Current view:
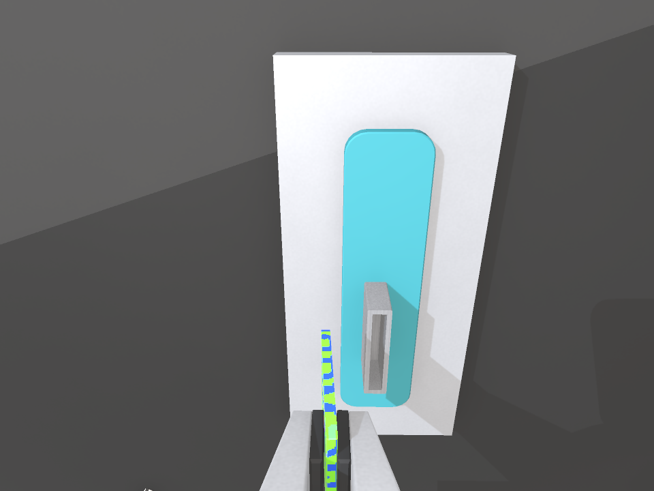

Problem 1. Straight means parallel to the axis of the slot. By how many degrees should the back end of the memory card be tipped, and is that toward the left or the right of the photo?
2.8°, toward the left.

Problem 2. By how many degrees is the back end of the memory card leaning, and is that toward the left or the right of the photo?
2.8°, toward the right.

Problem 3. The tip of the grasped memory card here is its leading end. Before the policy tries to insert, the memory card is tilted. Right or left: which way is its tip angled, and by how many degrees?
Left, 2.8 degrees

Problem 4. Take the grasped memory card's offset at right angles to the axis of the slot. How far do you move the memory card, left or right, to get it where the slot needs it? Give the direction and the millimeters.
13.5 mm right

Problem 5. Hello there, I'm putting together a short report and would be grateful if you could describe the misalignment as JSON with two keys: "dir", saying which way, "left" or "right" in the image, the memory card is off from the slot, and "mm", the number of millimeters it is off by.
{"dir": "left", "mm": 13.5}

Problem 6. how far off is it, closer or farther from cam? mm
closer, 3.6 mm
